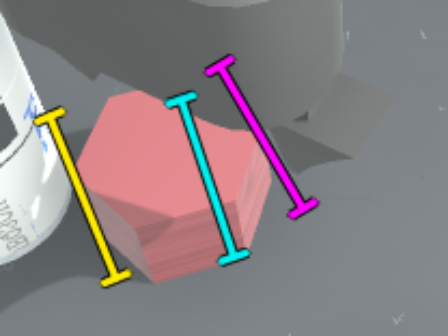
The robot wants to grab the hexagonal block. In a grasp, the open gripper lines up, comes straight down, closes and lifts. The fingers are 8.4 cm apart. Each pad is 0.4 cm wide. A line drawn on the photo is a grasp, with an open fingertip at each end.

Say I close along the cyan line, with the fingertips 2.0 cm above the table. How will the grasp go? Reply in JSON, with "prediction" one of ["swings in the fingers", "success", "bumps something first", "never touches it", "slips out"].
{"prediction": "success"}
